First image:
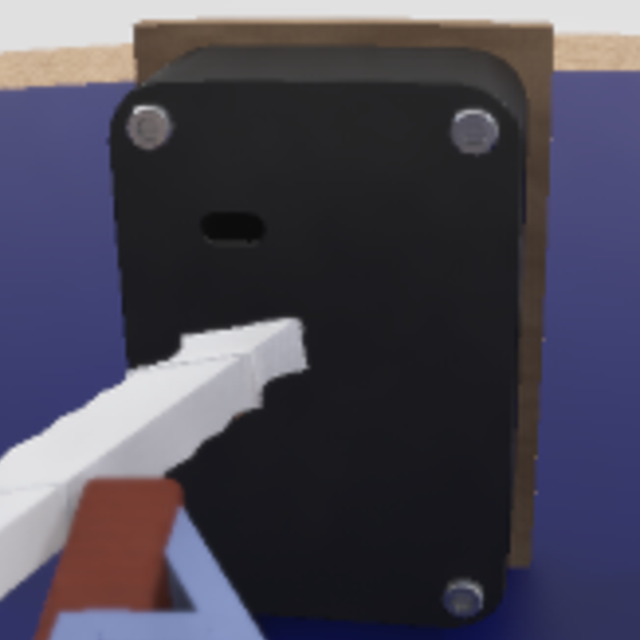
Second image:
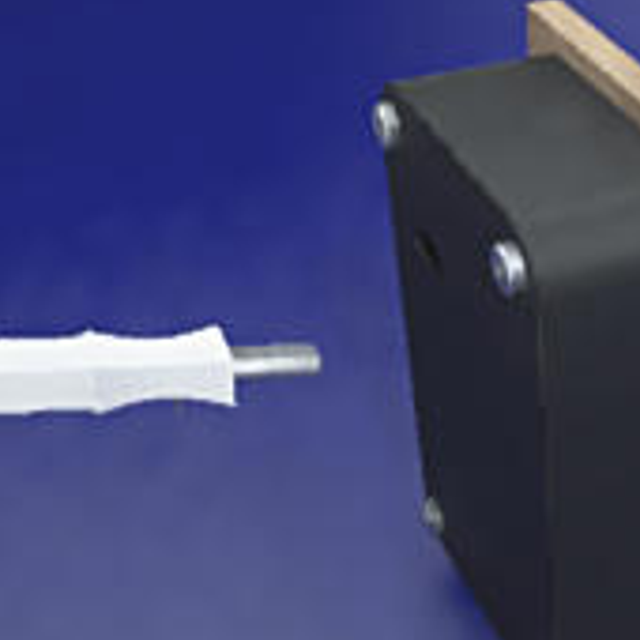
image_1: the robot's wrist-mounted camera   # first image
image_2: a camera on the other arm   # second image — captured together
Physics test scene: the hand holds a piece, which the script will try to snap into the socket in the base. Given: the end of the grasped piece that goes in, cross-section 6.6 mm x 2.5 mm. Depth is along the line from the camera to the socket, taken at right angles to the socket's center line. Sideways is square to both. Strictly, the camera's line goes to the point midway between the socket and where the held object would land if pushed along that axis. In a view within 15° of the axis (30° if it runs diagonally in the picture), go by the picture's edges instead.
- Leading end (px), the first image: (275,330)
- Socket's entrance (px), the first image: (232,228)
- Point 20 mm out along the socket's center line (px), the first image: (188,287)
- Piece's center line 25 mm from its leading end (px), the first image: (188,391)
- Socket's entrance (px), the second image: (429,251)
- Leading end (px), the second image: (315,360)
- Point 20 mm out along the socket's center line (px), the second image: (265,289)
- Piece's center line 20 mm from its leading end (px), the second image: (130,369)
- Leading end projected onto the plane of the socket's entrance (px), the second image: (458,324)
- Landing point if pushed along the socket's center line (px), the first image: (304,275)

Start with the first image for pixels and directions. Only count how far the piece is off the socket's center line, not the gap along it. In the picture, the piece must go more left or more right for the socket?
More left

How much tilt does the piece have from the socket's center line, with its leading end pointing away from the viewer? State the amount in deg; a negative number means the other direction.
+4

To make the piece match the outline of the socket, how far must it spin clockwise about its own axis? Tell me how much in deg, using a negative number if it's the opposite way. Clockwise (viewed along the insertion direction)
+12

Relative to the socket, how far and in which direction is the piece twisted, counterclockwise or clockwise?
It's twisted 12° counterclockwise.

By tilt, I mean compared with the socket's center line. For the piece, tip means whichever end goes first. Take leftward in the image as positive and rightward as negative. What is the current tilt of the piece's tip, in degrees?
-10°

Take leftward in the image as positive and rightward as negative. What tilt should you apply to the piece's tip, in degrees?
10°

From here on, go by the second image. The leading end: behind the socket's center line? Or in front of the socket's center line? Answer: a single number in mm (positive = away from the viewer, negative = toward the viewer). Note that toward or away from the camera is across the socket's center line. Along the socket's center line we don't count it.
-4

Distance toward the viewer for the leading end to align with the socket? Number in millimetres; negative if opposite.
-4
